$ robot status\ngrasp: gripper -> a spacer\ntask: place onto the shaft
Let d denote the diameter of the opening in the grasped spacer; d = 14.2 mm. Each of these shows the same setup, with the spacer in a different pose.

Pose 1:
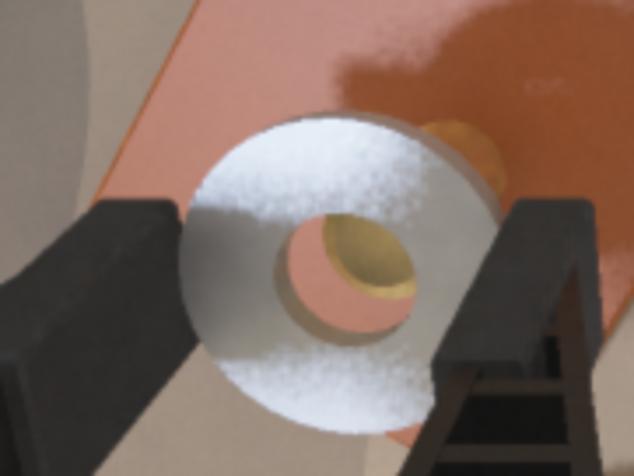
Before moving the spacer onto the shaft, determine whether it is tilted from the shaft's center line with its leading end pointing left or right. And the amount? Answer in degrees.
0 deg
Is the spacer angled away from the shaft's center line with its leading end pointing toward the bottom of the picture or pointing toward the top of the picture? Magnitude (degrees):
Up, 1 deg
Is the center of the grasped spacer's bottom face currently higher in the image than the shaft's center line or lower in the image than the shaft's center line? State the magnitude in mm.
0 mm
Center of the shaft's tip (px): [380, 244]

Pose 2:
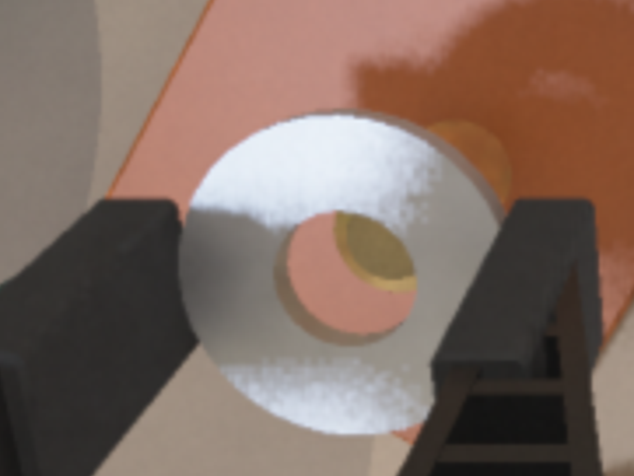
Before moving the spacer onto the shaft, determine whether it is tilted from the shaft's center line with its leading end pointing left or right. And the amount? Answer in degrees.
0 deg
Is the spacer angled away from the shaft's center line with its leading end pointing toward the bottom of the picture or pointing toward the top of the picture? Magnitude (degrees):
0 deg
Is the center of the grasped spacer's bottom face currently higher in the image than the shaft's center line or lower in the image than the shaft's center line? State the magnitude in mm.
0 mm
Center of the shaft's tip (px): [390, 238]

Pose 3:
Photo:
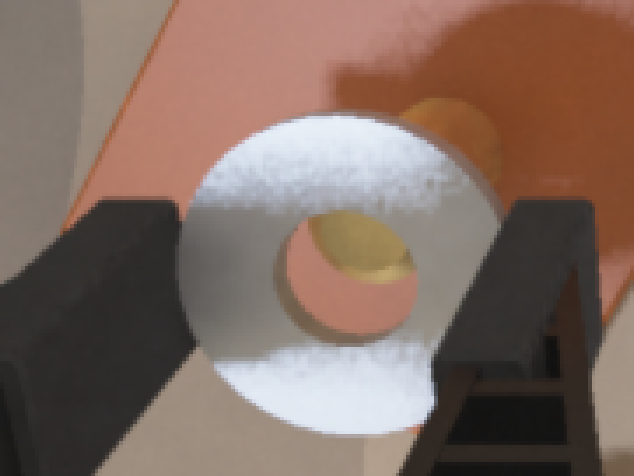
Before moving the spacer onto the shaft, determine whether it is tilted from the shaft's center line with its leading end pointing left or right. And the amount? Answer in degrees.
Left, 3 deg
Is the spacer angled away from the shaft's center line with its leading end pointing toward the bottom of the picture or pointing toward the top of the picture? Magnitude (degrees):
Down, 2 deg
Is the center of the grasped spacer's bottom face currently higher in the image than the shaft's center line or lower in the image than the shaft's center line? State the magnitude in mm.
Lower, 3 mm
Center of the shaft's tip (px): [365, 228]

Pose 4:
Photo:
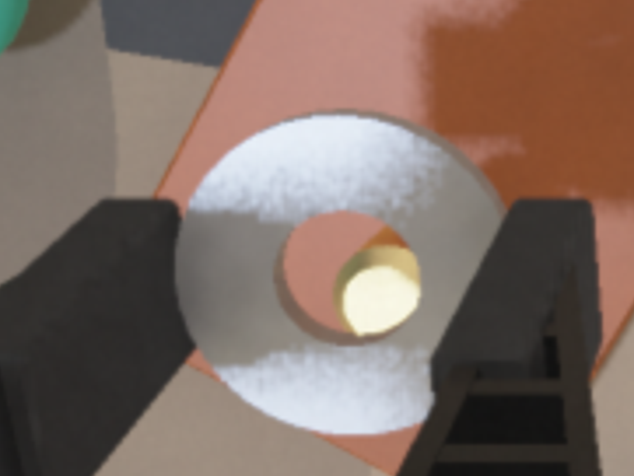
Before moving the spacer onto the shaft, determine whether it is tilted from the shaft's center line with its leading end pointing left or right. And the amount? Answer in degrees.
Left, 4 deg
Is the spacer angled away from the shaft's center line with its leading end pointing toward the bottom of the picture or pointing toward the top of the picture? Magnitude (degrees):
0 deg
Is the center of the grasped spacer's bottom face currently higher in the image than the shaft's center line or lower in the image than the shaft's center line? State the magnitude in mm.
Higher, 13 mm
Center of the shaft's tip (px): [384, 305]

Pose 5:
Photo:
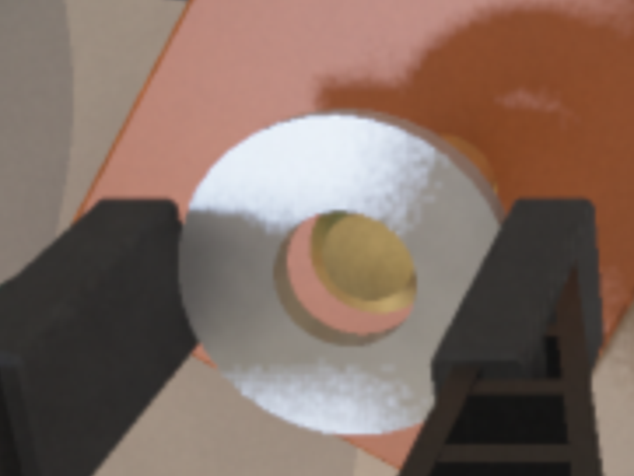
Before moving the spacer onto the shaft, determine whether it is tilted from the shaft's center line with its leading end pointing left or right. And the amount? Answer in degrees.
0 deg
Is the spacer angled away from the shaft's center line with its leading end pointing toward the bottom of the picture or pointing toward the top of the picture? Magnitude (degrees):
0 deg
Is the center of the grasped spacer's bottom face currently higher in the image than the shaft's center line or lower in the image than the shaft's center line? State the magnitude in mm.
0 mm
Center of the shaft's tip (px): [368, 257]

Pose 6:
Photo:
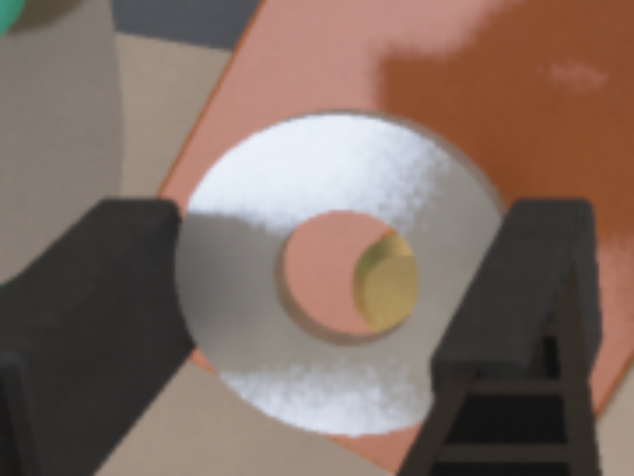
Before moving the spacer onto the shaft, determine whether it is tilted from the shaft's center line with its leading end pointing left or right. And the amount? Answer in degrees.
Left, 4 deg
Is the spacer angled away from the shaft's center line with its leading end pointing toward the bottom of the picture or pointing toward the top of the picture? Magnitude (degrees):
0 deg
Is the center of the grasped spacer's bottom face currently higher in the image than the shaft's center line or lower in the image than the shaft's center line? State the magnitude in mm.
Higher, 8 mm
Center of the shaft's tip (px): [406, 295]

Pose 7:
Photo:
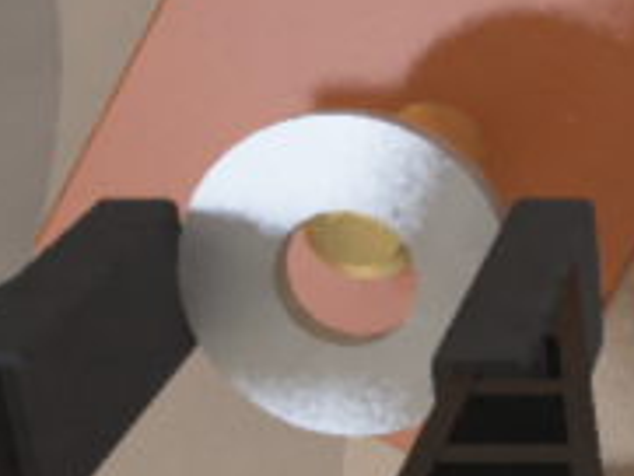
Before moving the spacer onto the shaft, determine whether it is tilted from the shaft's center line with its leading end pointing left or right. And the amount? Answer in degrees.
0 deg
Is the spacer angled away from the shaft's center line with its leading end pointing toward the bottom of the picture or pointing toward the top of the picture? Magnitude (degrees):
Down, 1 deg
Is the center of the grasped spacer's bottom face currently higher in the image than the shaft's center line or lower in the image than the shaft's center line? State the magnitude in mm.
Lower, 4 mm
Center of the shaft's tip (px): [358, 221]

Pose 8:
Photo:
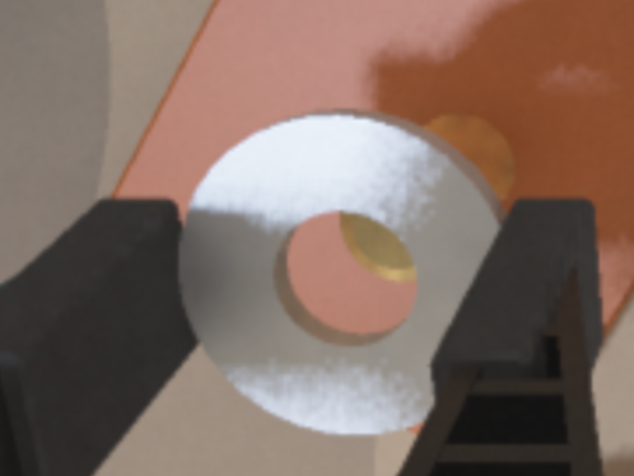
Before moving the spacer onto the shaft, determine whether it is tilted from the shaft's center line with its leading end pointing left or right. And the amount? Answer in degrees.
0 deg
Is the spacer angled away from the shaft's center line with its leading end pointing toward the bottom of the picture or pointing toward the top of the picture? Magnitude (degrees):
0 deg
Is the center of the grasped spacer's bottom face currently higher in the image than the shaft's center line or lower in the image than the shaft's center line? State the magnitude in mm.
0 mm
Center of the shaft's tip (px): [395, 228]
